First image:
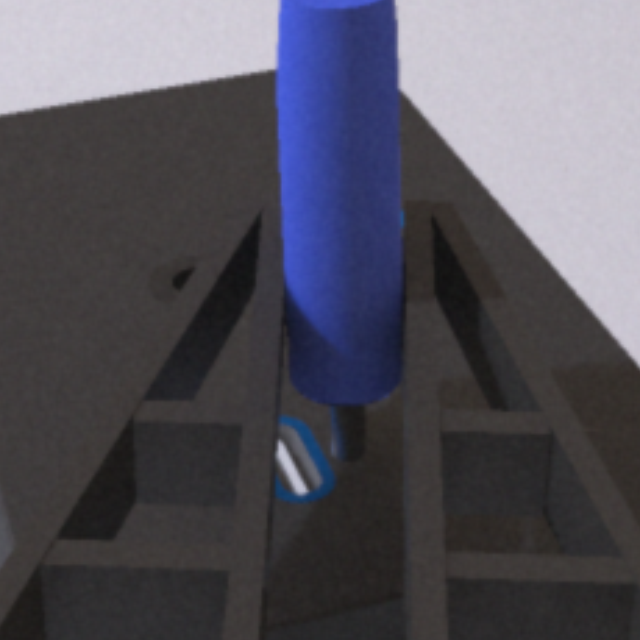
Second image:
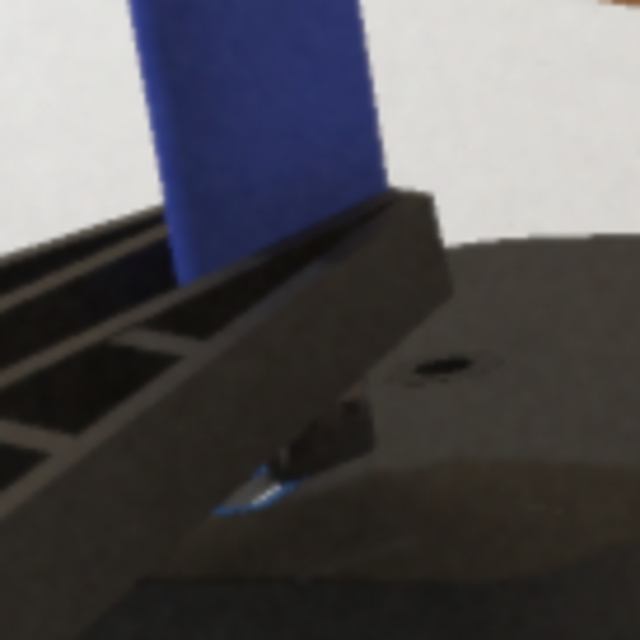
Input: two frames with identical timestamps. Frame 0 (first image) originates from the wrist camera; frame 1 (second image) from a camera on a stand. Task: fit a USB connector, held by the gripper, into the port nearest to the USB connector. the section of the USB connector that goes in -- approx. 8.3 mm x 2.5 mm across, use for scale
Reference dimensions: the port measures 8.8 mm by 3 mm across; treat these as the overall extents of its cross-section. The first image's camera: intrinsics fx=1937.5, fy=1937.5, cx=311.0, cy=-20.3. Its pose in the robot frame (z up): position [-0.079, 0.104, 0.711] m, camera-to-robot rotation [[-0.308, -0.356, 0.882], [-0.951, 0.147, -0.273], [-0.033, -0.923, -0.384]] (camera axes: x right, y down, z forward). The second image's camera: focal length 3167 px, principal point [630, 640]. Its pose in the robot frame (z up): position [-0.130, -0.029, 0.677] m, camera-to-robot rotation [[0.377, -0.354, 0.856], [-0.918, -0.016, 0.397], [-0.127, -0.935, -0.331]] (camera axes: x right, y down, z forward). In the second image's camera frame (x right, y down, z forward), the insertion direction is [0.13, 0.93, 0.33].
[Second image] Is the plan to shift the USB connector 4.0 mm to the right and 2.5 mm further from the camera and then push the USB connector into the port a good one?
Not yet. That move goes the wrong way. Turn the USB connector 19.9° anticlockwise, as seen from its top. Shift the USB connector 4.0 mm to the left and 2.5 mm further from the camera. Then slide it straight in.
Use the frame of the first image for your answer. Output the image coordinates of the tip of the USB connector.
[349, 430]
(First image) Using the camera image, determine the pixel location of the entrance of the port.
[289, 458]
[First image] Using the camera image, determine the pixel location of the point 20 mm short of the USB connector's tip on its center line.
[342, 195]
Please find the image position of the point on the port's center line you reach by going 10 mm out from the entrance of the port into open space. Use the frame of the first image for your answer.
[284, 344]
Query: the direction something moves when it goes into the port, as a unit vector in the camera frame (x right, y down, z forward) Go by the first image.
[0.03, 0.92, 0.38]
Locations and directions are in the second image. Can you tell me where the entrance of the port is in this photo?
[262, 486]
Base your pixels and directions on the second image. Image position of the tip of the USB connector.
[324, 465]
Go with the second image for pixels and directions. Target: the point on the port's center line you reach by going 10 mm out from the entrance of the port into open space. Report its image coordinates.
[235, 333]
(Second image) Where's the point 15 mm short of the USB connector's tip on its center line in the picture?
[284, 230]
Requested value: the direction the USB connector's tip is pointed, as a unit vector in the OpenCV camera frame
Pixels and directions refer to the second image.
[0.13, 0.93, 0.34]
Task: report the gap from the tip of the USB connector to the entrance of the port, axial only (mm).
1.4
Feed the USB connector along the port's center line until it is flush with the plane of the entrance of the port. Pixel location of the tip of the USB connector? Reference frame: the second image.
[327, 486]
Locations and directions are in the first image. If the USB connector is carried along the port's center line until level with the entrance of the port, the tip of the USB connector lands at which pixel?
[349, 445]
